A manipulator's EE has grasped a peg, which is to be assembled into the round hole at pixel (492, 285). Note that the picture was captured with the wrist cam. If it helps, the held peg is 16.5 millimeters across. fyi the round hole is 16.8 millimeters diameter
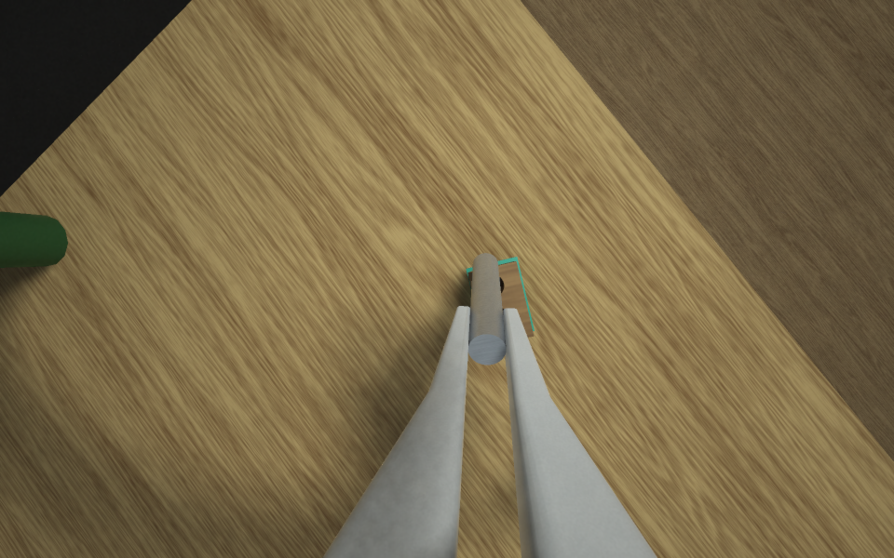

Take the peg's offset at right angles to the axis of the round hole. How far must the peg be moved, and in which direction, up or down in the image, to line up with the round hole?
16 mm down
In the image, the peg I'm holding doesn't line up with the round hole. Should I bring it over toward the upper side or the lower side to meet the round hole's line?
lower
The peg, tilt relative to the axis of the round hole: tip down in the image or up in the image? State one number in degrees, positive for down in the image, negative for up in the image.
-23
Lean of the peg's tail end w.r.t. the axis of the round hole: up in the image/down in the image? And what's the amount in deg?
23 deg down
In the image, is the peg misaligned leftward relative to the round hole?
Yes
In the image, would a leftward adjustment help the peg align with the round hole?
No
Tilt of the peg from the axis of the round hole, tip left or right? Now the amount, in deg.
2 deg left
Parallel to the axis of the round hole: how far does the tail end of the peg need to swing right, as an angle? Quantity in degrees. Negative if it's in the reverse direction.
-2
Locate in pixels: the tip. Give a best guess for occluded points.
(485, 264)
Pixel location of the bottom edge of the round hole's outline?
(492, 297)
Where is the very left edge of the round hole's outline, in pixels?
(481, 285)
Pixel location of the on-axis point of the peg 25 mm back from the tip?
(485, 281)
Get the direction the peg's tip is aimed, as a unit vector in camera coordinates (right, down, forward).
[0.08, -0.44, 0.89]
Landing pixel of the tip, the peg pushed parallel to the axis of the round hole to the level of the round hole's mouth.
(486, 264)
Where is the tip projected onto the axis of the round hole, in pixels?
(492, 288)
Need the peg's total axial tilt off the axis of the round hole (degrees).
23
